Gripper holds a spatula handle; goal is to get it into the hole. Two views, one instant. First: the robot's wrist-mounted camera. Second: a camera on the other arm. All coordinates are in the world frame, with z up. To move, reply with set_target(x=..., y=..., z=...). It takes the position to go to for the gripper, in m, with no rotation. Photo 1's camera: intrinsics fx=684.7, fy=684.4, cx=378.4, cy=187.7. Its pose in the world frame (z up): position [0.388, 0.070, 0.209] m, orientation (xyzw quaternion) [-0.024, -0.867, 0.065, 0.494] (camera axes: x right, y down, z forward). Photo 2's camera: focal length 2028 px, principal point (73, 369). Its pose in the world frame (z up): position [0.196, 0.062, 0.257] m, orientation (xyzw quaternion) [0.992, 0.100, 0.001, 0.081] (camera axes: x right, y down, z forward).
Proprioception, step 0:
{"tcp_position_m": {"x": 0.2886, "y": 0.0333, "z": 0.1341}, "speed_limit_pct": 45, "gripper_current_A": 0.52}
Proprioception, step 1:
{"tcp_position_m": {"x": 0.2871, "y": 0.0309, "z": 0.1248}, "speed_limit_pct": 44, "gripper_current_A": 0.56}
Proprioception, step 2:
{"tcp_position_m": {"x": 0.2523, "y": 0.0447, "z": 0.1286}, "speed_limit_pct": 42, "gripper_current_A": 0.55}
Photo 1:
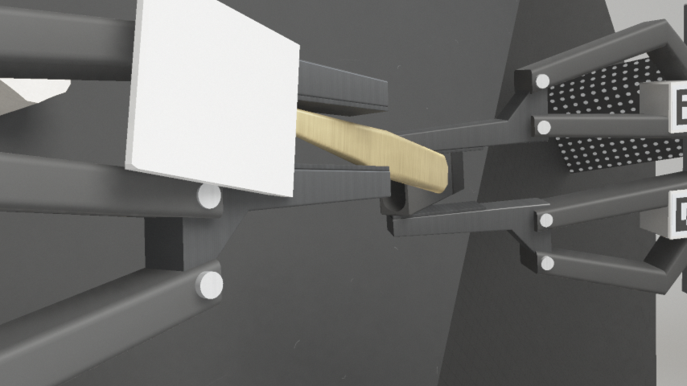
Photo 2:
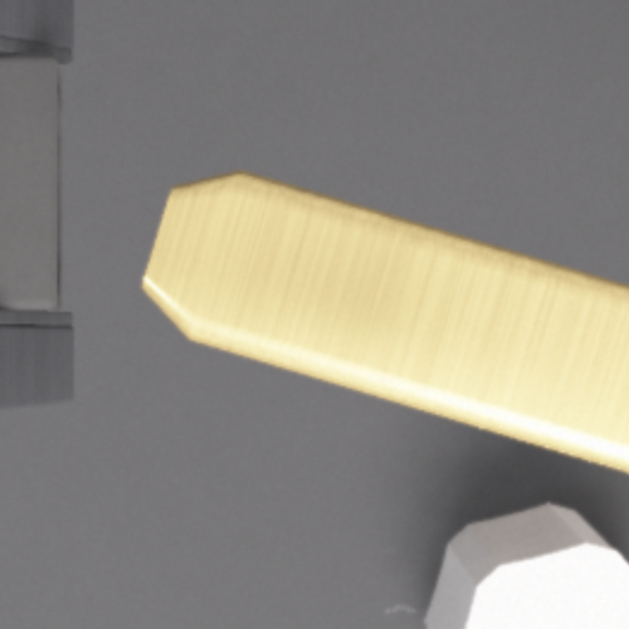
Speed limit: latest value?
42%
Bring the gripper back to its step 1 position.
set_target(x=0.2871, y=0.0309, z=0.1248)
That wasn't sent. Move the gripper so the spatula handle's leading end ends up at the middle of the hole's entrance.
set_target(x=0.2451, y=0.0450, z=0.1068)
